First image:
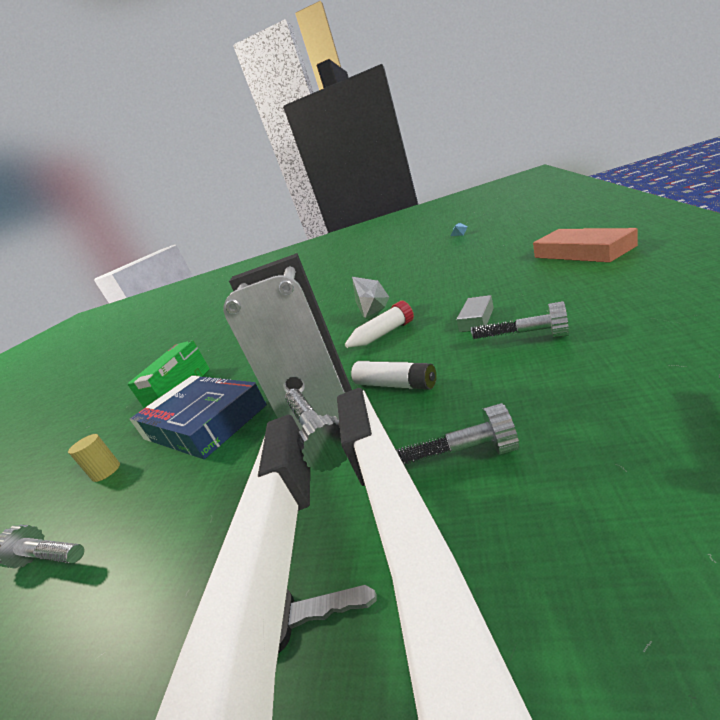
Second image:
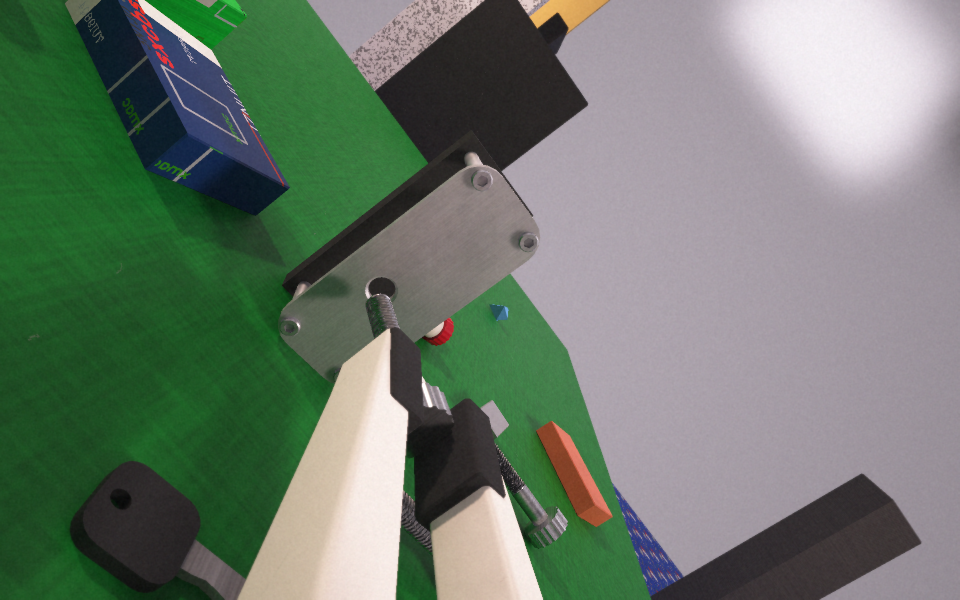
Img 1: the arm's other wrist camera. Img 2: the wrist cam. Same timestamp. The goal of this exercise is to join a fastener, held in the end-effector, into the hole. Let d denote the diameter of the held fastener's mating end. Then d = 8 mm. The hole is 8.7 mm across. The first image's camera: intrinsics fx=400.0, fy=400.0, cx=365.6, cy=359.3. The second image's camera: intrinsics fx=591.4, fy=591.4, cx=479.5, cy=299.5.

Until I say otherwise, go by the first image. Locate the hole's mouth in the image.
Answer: [293, 385]
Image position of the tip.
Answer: [293, 396]
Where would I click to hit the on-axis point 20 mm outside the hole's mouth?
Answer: [291, 407]
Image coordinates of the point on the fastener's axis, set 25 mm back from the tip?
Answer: [308, 418]
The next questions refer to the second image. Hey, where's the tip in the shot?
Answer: [378, 303]
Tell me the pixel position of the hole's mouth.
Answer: [381, 290]
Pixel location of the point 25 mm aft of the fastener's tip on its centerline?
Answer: [394, 360]
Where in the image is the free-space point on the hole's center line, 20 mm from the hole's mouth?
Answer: [379, 319]
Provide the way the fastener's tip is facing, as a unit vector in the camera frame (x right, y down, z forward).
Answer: [-0.31, -0.61, 0.73]
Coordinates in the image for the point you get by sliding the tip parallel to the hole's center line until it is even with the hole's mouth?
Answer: [379, 291]
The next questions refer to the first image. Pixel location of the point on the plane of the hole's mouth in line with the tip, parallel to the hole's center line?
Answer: [294, 387]
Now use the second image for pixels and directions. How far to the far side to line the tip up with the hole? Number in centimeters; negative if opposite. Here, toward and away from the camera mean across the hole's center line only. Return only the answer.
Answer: -0.04
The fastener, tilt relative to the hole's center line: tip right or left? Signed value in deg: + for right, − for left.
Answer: -13
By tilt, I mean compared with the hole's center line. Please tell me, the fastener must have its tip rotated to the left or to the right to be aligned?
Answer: To the right.
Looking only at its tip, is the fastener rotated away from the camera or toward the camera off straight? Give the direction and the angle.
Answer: Toward the camera, 13°
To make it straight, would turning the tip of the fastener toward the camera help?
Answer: No
